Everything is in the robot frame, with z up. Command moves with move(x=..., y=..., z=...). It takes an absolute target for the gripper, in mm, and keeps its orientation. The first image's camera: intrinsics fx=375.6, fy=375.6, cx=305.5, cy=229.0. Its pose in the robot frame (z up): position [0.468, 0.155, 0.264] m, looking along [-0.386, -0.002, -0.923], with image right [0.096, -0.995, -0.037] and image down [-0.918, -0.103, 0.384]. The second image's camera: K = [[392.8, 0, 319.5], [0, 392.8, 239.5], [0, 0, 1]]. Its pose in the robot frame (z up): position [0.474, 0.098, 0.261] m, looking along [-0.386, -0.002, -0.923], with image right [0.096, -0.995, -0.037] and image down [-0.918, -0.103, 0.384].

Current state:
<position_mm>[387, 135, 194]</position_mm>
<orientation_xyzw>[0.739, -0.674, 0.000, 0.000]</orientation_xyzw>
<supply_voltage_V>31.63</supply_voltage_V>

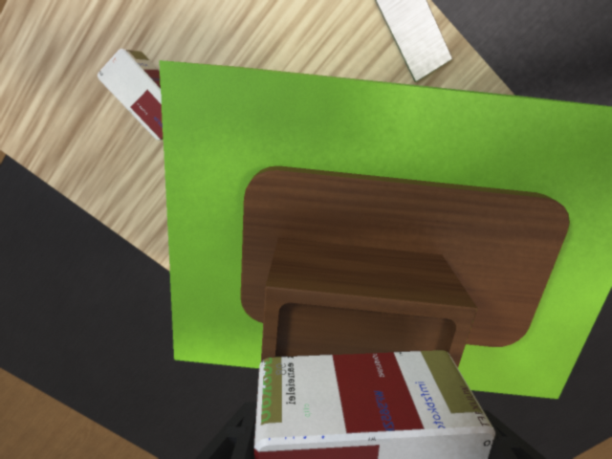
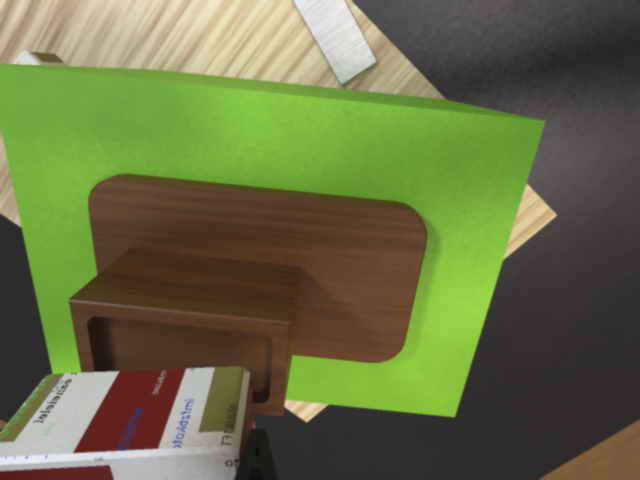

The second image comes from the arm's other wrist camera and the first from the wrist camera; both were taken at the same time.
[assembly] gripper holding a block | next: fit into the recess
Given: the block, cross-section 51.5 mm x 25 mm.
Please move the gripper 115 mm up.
move(x=387, y=135, z=309)
